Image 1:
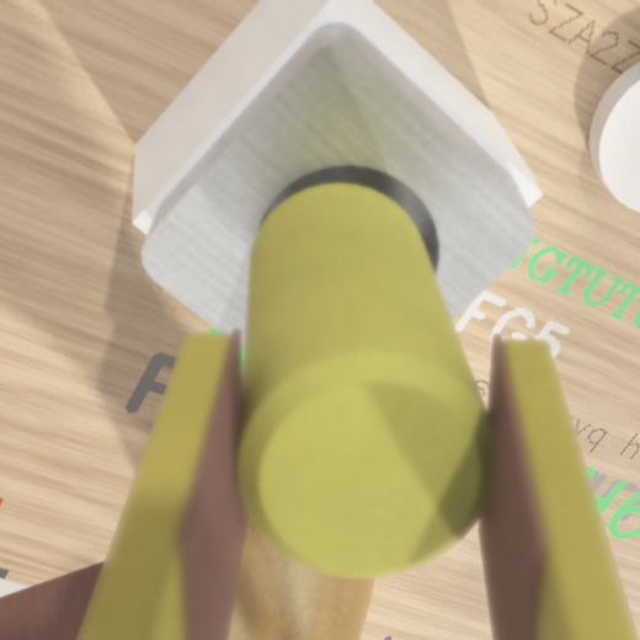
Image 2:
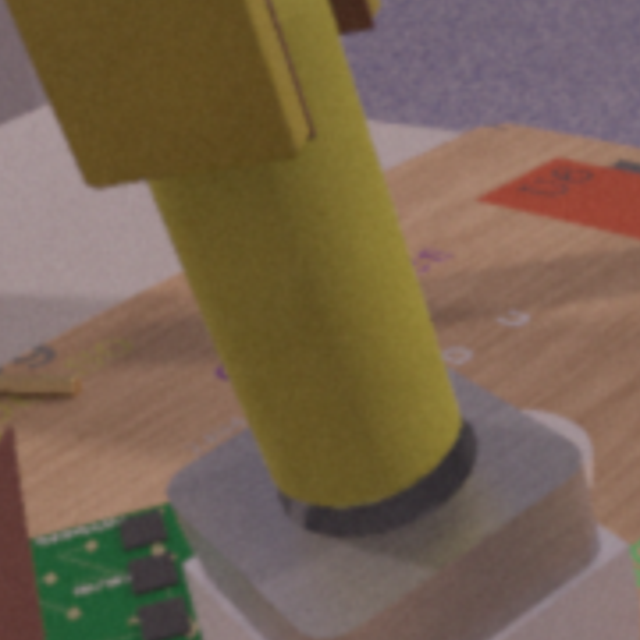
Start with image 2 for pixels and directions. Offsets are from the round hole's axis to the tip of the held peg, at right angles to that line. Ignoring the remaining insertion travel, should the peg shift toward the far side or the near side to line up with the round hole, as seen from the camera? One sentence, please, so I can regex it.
It should shift toward the far side.
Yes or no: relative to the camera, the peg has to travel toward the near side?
No
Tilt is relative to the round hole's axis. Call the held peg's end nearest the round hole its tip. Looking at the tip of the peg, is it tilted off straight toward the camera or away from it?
Toward
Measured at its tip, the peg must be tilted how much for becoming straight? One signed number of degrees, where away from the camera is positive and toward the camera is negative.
+3°
